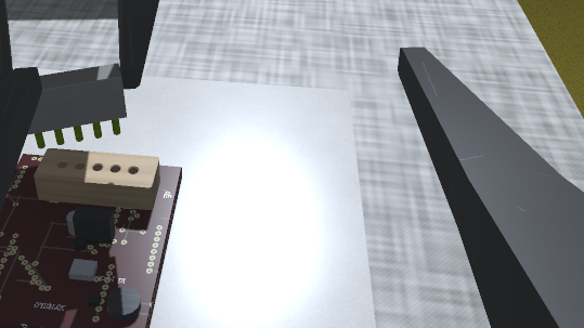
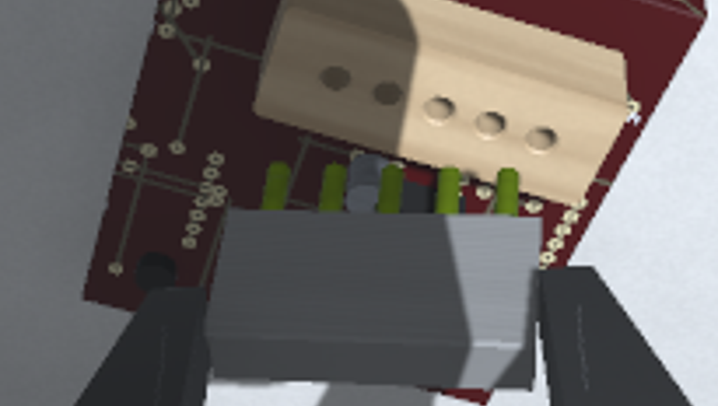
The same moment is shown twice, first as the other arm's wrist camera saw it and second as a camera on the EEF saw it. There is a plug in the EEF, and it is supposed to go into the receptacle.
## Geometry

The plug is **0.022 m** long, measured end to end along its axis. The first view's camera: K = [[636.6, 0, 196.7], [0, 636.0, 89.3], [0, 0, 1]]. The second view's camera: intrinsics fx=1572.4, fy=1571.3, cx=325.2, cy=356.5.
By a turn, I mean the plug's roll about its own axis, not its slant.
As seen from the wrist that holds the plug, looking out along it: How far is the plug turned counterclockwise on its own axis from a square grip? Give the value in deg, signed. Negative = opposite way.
0
